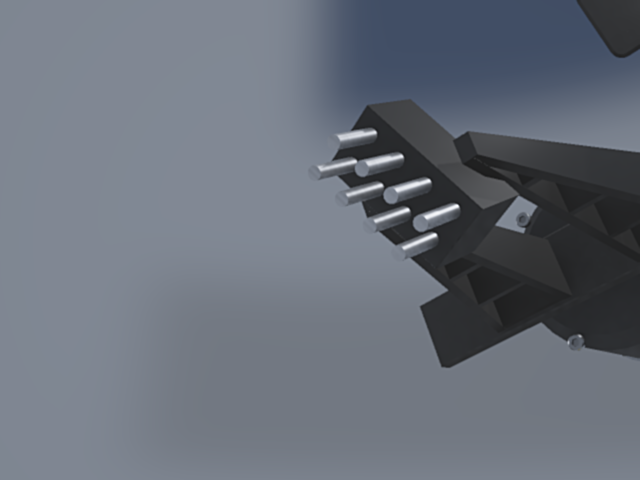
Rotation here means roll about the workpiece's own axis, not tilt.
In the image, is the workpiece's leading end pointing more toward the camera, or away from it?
toward

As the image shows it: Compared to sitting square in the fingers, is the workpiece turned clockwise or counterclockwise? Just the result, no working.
counterclockwise
